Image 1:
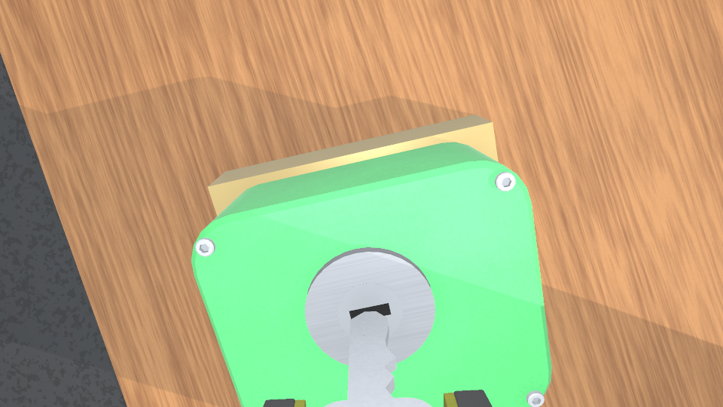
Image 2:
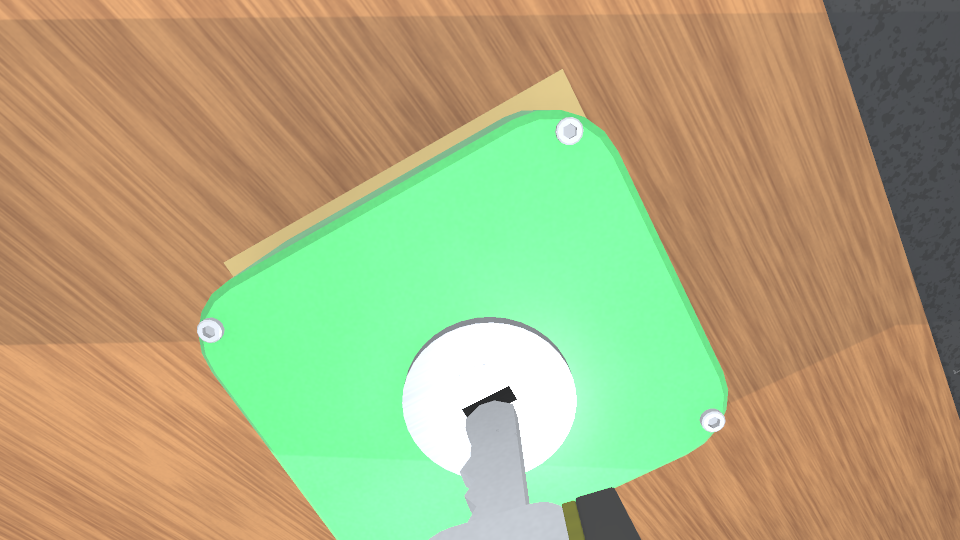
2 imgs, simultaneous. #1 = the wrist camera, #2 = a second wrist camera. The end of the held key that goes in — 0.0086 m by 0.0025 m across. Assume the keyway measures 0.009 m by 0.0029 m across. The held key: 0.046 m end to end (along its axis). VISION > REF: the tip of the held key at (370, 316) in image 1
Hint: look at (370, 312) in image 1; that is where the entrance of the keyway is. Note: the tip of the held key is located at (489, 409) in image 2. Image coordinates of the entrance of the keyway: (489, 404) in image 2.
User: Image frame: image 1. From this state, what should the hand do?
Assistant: Twist the held key 10° counterclockwise, as seen from its rear end. Then slide it straight in.
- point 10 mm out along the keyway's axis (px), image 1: (371, 338)
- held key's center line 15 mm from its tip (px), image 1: (372, 358)
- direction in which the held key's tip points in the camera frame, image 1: [-0.01, -0.27, 0.96]
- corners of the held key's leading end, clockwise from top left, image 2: (479, 405), (494, 400), (499, 413), (484, 418)
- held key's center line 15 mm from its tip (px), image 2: (491, 463)
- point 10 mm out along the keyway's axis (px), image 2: (490, 437)
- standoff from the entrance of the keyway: 2 mm
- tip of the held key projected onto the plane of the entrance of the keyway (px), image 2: (489, 404)
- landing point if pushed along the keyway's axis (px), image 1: (370, 312)
